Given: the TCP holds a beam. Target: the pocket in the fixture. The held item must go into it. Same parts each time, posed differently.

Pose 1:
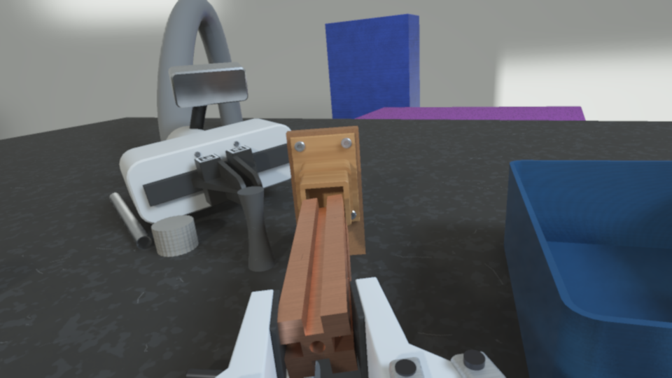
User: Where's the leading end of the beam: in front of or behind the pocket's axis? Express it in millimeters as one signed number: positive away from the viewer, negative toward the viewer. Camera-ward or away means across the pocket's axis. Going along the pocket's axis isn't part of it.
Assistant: 0

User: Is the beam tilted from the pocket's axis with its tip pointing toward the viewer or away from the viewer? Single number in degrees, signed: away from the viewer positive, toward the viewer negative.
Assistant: 0

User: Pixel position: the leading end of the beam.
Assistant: [325, 215]

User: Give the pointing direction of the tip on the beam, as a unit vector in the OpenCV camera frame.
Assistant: [-0.02, -0.32, 0.95]

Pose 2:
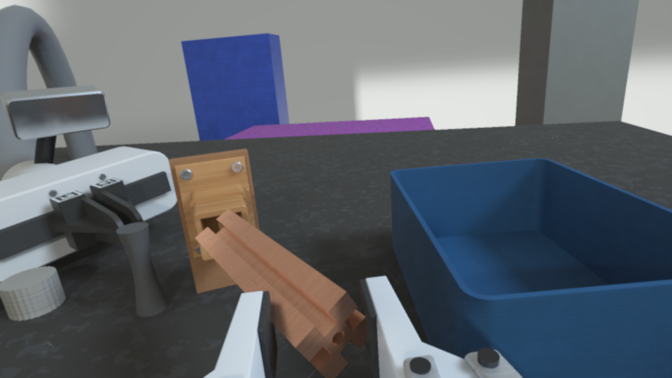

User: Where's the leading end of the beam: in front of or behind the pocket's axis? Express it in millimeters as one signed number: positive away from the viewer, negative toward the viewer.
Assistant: -5

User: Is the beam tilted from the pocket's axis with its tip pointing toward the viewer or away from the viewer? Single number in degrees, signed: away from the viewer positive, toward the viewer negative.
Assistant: 0

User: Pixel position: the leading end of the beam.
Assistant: [225, 237]

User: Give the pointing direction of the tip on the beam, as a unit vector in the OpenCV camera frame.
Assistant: [-0.57, -0.21, 0.79]

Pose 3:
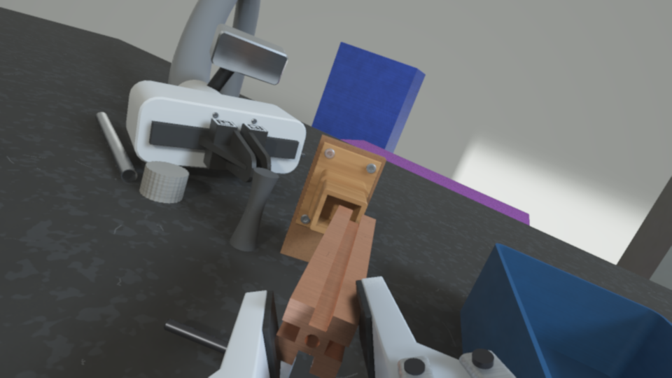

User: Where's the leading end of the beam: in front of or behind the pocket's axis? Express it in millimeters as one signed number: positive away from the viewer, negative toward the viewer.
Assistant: -1

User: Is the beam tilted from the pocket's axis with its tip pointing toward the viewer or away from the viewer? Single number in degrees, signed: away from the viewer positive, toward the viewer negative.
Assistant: 4

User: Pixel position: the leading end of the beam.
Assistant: [350, 229]

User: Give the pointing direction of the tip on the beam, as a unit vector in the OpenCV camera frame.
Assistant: [0.13, -0.23, 0.96]

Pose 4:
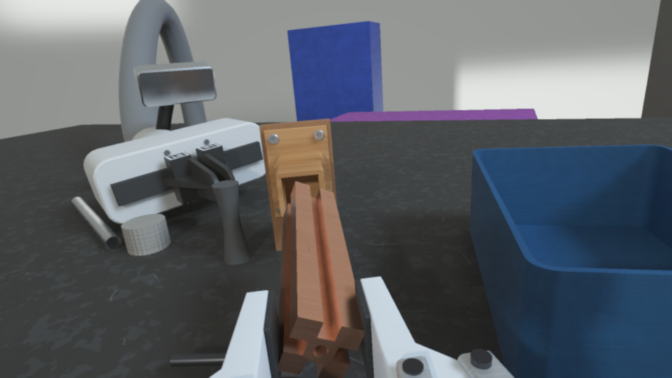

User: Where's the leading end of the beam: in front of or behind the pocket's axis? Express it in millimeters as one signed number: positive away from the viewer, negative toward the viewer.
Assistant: -2

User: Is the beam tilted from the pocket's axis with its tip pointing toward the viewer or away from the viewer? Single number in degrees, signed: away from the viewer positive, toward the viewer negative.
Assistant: -6

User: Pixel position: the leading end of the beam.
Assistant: [308, 204]

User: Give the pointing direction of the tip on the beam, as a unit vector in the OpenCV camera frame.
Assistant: [-0.12, -0.40, 0.91]

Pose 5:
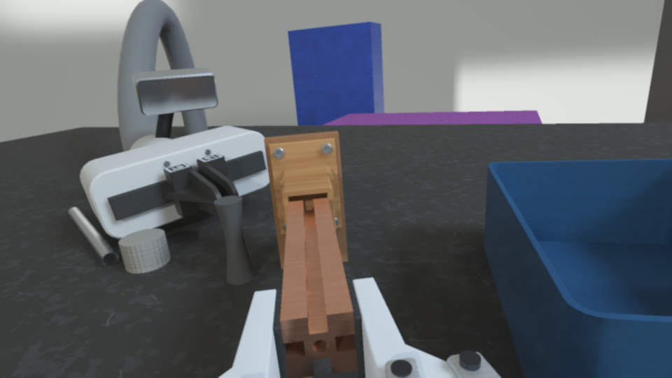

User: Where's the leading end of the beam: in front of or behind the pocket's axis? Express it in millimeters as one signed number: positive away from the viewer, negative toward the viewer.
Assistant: 0

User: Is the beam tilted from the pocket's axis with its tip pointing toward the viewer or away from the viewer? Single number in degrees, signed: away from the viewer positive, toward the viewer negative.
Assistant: 0

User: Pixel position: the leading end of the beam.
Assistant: [310, 218]

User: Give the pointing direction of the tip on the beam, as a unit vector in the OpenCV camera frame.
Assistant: [-0.11, -0.31, 0.95]

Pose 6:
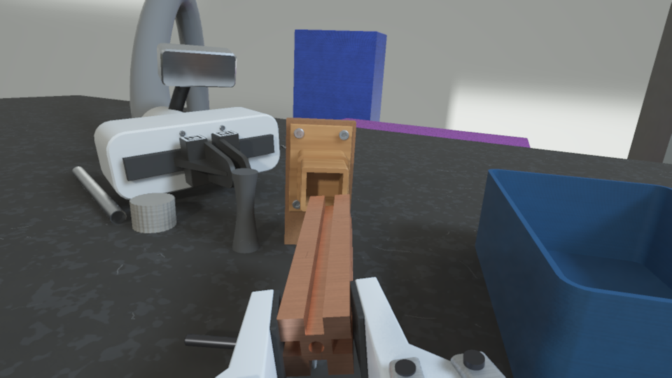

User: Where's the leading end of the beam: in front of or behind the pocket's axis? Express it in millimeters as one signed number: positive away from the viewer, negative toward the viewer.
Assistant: 5

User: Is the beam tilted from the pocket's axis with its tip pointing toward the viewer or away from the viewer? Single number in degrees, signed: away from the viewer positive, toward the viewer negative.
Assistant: 0

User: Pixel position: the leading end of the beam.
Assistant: [331, 213]

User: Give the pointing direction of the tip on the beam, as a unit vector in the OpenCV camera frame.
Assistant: [0.02, -0.33, 0.94]

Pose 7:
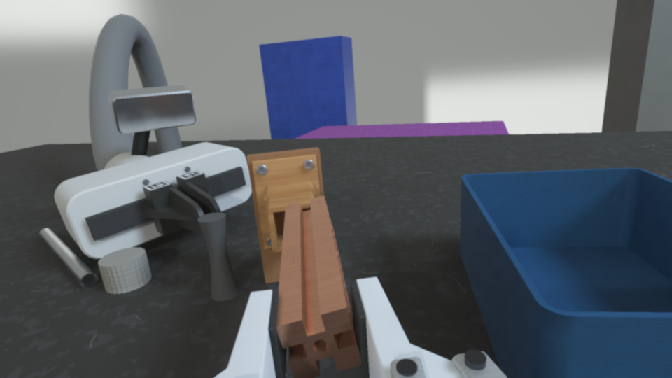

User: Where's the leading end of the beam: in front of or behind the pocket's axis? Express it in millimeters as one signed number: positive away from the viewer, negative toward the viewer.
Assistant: -8

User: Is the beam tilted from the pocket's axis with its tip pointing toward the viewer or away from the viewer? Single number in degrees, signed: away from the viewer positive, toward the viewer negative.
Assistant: -1

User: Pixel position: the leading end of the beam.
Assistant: [310, 218]

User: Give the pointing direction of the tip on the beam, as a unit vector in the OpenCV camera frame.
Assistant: [-0.11, -0.31, 0.95]

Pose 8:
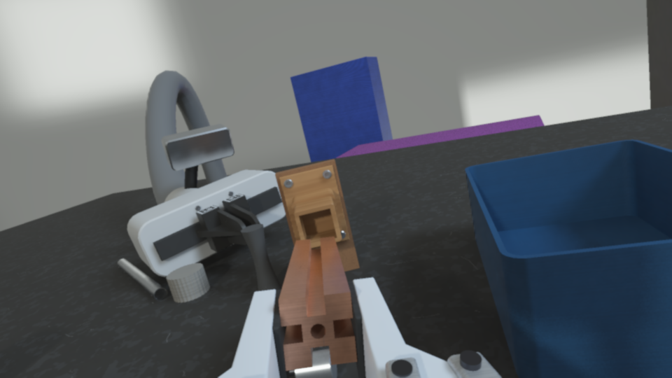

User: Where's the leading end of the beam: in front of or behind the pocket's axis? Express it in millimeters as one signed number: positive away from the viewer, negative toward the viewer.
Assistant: 0

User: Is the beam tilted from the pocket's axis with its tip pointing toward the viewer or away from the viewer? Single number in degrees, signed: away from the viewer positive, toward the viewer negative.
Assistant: 10

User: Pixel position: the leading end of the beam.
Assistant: [317, 257]

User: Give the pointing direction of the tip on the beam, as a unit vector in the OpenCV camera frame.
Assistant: [-0.07, -0.04, 1.00]
